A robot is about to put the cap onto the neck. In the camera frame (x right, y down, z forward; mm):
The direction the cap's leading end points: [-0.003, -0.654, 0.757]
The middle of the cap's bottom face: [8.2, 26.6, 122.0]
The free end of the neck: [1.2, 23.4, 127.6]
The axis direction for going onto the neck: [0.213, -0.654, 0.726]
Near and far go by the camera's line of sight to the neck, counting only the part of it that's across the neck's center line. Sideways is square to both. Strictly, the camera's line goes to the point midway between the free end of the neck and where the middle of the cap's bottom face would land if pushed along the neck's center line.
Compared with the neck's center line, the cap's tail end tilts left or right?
Right
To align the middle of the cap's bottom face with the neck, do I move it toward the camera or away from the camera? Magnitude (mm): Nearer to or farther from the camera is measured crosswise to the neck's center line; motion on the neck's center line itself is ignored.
Away, 2.3 mm
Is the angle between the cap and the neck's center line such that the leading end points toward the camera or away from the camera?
Away
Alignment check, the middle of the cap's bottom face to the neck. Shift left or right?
Left
